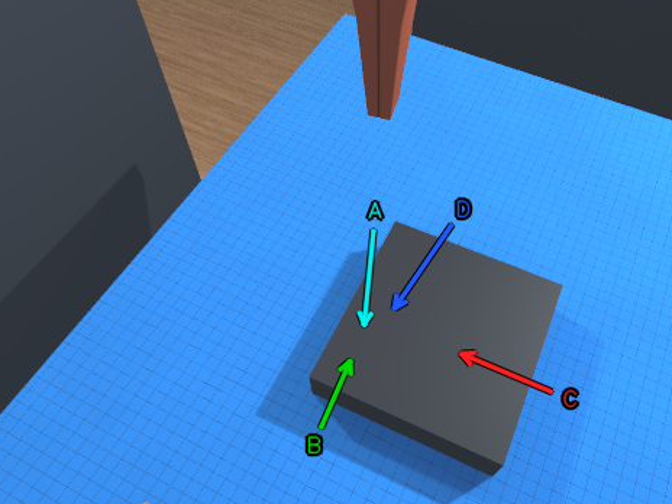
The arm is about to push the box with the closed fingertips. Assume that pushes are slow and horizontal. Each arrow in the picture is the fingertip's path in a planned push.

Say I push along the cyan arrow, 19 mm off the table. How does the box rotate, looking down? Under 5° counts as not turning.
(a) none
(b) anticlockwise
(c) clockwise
b
